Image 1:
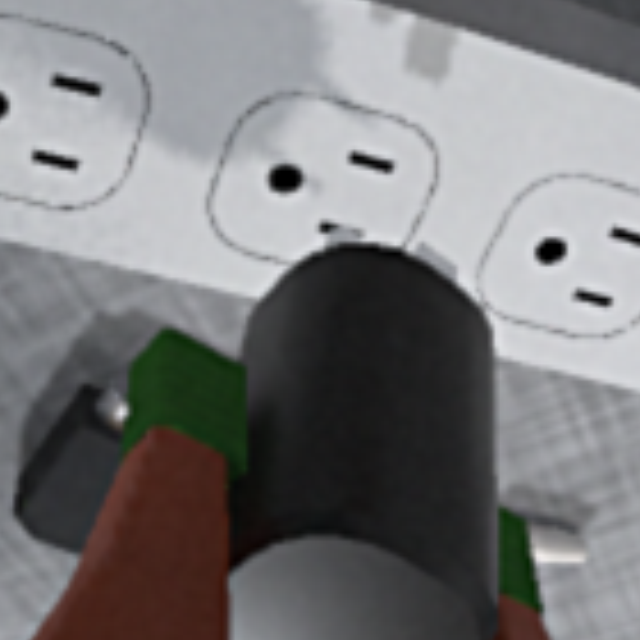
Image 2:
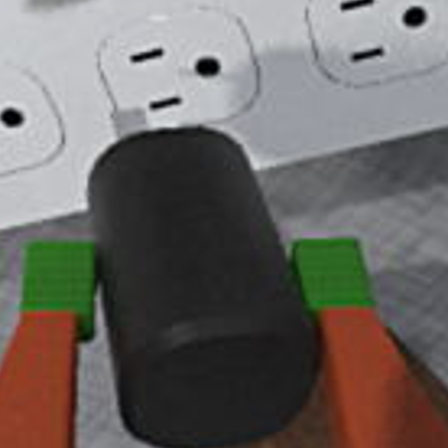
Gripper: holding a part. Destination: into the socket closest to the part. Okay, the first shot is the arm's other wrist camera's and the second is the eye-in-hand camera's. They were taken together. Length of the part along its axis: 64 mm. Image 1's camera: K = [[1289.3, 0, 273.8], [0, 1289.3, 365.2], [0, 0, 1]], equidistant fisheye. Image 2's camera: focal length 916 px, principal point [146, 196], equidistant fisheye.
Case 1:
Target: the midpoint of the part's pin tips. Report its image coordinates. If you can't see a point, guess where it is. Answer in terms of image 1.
[377, 263]
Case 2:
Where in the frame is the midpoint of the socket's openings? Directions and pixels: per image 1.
[323, 188]
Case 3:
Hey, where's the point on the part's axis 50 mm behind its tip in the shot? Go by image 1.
[349, 530]
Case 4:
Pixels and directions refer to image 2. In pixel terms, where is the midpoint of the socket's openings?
[180, 74]
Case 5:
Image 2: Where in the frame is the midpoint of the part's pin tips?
[153, 137]
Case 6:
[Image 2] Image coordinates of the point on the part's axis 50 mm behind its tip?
[203, 324]
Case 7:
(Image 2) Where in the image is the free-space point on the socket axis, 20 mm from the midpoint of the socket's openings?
[182, 135]
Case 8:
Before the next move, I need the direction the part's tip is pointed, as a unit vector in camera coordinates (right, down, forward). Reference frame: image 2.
[-0.15, -0.61, 0.77]
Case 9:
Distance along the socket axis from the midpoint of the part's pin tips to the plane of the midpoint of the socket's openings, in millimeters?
17.2 mm
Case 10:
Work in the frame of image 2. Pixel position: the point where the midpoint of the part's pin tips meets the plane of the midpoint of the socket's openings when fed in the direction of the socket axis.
[153, 84]
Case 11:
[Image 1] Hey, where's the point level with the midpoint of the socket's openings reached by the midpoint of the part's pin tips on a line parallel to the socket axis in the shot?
[363, 194]
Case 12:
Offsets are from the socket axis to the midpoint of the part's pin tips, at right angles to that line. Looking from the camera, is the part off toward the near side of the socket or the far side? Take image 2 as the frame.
Far side
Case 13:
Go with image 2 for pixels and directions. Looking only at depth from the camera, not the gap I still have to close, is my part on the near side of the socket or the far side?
It's on the far side.
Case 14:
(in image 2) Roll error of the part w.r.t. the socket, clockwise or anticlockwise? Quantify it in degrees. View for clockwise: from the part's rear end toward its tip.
Clockwise, 18°
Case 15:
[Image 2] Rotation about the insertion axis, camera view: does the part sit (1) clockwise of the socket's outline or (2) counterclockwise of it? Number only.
1
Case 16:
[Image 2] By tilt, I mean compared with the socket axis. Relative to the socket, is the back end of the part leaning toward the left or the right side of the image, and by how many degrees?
Toward the right side, 9 degrees
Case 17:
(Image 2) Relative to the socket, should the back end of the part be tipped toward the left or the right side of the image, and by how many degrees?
Toward the left side, 9 degrees
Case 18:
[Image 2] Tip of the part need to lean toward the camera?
Yes
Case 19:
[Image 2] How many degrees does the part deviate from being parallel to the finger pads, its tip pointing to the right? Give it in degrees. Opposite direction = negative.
-8
